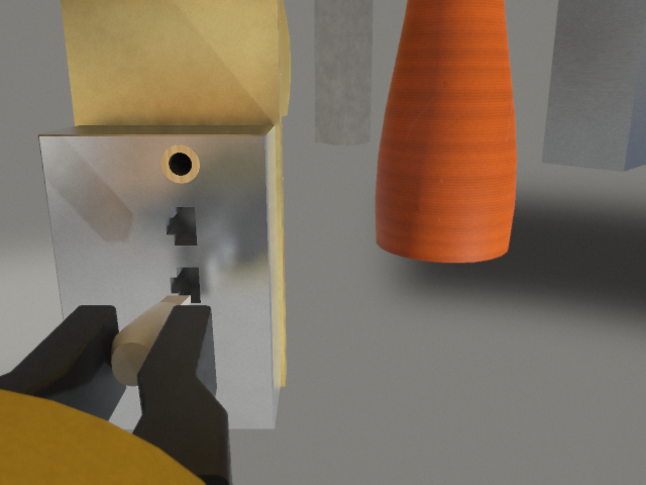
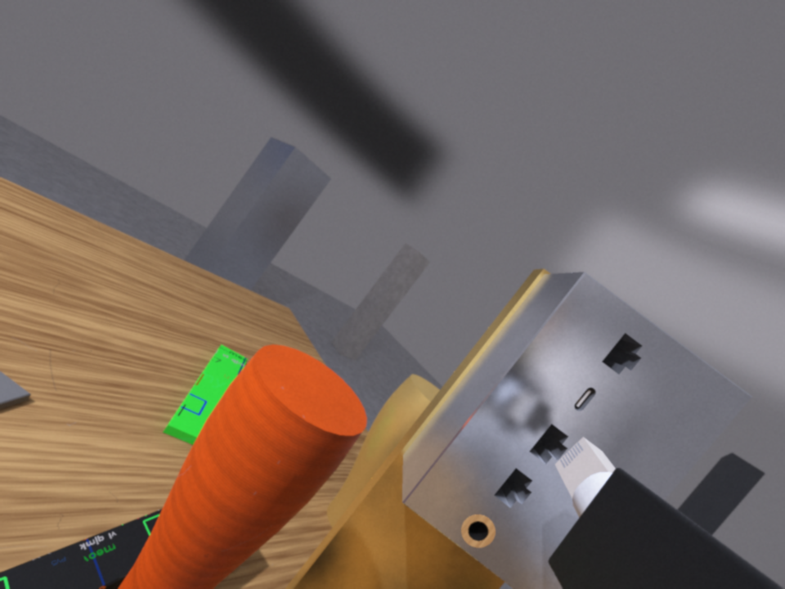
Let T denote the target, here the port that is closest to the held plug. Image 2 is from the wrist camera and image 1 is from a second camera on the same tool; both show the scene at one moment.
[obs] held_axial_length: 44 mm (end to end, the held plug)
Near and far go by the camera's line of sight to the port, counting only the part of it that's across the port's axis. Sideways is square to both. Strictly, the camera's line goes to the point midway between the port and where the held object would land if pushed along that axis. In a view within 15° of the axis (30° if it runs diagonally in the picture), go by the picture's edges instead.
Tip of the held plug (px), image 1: (179, 314)
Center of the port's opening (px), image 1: (188, 285)
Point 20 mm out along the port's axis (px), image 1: (173, 310)
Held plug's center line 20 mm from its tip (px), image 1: (161, 333)
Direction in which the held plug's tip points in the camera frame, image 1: [-0.01, -0.12, 0.99]
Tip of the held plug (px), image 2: (577, 457)
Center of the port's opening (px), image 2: (548, 444)
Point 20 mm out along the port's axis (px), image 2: (581, 480)
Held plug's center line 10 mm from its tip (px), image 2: (593, 482)
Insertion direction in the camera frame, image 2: [0.05, -0.03, 1.00]
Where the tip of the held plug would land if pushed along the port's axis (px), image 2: (555, 434)
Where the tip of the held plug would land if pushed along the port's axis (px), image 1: (190, 296)

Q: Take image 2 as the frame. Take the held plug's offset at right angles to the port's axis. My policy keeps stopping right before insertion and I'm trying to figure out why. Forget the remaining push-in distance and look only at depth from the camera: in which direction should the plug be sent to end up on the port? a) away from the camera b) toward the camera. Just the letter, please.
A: a

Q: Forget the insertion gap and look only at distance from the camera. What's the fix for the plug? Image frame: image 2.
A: Move it away from the camera.

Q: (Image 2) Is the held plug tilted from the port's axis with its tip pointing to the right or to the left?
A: Right

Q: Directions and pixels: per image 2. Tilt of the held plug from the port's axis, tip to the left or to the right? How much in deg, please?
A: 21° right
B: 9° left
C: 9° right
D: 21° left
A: C

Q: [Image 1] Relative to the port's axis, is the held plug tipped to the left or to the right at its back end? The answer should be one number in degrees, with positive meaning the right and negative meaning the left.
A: -5

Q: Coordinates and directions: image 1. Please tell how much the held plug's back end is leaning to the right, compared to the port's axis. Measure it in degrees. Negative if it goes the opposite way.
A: -5
